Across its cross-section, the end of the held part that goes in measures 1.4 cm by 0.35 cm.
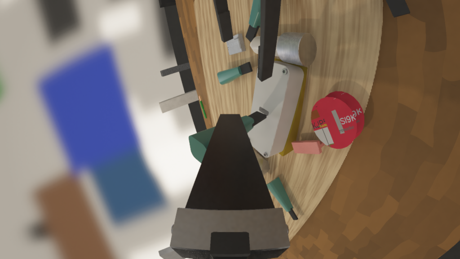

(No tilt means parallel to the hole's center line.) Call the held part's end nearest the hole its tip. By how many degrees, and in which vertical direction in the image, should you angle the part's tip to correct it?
12° down
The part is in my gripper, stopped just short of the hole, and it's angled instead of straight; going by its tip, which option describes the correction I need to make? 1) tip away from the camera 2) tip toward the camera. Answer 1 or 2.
2
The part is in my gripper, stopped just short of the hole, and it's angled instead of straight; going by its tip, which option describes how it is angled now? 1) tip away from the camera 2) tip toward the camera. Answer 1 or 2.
1
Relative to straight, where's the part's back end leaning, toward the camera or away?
It's leaning toward the camera.
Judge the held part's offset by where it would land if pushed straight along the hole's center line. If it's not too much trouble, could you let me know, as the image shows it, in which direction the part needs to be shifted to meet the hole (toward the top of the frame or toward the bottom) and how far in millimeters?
Toward the top of the frame, 3 mm
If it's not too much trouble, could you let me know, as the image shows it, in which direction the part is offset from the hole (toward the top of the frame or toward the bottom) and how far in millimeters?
Toward the bottom of the frame, 3 mm
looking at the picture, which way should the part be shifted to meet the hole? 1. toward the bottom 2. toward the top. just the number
2
